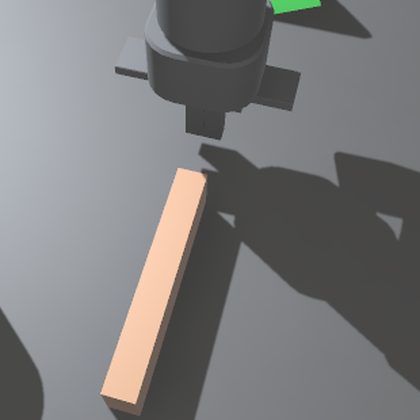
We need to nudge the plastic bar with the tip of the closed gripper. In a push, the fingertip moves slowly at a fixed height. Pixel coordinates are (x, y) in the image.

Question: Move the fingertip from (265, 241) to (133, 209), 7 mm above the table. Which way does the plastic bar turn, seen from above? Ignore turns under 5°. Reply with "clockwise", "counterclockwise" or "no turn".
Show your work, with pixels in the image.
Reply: In the image, it goes mostly left.
The center of mass is at (160, 284). Projected to the push's height, it's at (160, 290).
The push's line passes above the center of mass.
Pushing left, above the center of mass, turns it counterclockwise.
Answer: counterclockwise
